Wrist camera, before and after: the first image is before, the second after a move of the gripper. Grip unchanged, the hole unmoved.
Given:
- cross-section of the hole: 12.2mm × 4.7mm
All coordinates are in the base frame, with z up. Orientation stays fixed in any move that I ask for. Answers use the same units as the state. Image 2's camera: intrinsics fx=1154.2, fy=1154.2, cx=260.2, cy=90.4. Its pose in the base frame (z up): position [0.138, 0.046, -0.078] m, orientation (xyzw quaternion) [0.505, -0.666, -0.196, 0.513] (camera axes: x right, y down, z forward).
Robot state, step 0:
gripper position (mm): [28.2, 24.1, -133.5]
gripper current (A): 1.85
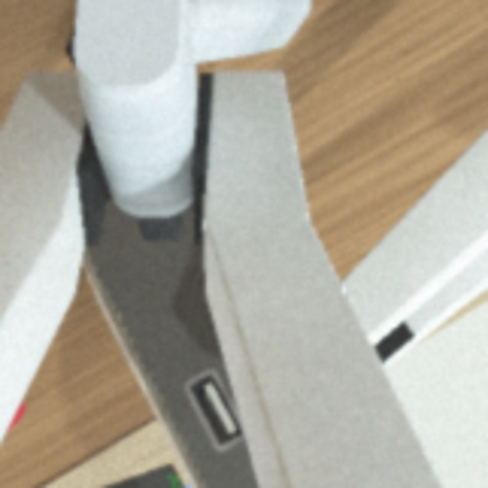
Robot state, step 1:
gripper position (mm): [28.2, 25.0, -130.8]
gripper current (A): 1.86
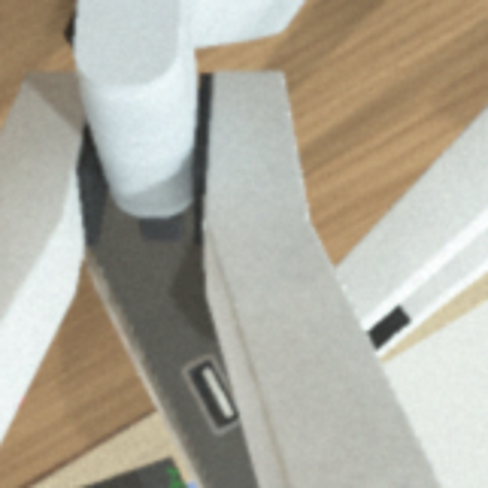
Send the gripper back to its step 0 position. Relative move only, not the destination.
[0.0, -0.9, -2.7]
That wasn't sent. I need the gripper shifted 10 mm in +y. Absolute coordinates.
[28.2, 35.0, -130.8]
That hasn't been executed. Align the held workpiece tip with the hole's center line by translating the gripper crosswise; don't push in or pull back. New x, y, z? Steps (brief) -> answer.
Now at [28.2, 25.0, -130.8]
Move by [0.0, -0.3, 4.8]
x: 28.2 + 0.0 = 28.2
y: 25.0 - 0.3 = 24.7
z: -130.8 + 4.8 = -126.0
=> [28.2, 24.7, -126.0]
